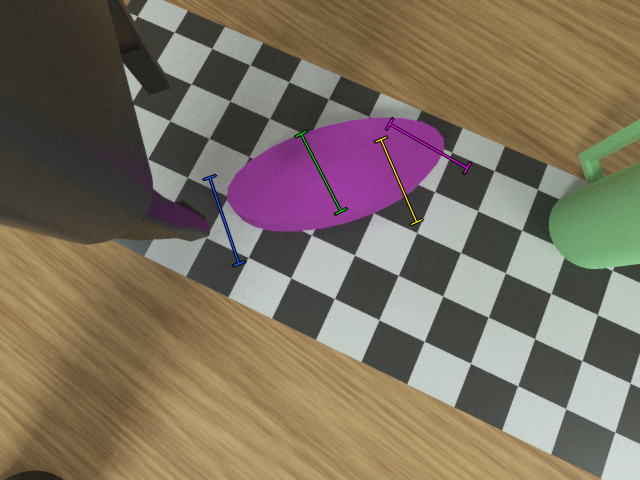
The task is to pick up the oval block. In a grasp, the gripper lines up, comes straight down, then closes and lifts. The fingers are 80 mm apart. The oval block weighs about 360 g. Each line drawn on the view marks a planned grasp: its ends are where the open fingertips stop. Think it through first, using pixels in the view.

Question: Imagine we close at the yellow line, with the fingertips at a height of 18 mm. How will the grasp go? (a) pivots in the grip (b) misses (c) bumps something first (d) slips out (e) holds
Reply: Open fingertips: [381, 139] and [416, 222]
Way in: a finger hits the oval block at [377, 132].
Answer: c
